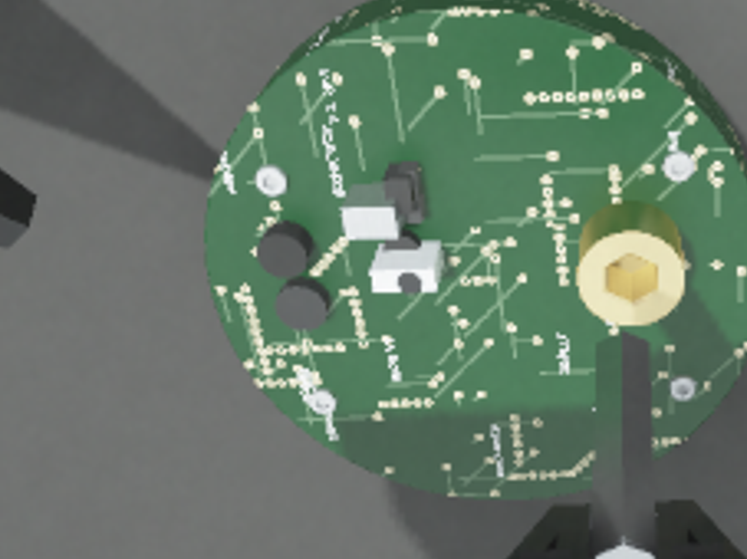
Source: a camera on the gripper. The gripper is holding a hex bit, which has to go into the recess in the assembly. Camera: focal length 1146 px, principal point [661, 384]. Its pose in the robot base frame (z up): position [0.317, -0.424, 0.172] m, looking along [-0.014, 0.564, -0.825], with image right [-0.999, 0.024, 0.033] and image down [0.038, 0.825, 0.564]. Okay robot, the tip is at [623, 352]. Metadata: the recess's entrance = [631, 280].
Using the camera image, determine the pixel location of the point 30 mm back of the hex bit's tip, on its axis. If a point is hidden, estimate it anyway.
[624, 517]
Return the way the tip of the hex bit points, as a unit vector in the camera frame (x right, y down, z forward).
[-0.03, -0.62, 0.79]
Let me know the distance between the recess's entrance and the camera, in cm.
16.7 cm
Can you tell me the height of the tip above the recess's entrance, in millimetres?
21.7 mm
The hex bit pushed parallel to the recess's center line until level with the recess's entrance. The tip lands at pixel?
[622, 271]
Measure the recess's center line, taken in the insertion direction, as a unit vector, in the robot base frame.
[0.00, 0.00, -1.00]
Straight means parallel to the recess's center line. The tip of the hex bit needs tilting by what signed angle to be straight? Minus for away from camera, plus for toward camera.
-4°
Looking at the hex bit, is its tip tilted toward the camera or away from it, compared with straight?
toward
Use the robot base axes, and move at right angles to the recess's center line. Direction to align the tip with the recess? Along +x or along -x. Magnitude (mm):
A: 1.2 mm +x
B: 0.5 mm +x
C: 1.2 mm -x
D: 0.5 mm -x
C
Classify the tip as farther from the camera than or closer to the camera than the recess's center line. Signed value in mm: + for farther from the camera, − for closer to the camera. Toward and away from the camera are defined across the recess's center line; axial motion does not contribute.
-1.5
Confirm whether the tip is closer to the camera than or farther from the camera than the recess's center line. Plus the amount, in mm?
closer, 1.5 mm
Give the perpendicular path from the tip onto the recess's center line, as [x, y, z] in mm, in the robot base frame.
[-1.2, 1.5, 0.0]
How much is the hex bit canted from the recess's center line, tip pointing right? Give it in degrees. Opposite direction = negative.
0
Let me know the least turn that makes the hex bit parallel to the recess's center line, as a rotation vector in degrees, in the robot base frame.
[4, 0, 0]
